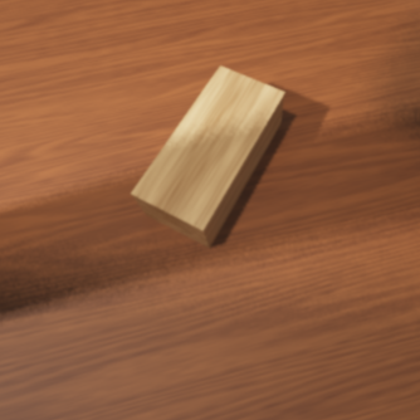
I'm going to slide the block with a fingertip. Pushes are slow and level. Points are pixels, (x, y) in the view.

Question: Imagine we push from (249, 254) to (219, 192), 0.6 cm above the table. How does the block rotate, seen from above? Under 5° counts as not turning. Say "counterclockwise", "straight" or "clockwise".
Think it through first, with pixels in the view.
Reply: In the view, it goes mostly up.
The center of mass is at (215, 154). Projected to the push's height, it's at (216, 161).
The push's line passes left of the center of mass.
Pushing up, left of the center of mass, turns it clockwise.
Answer: clockwise
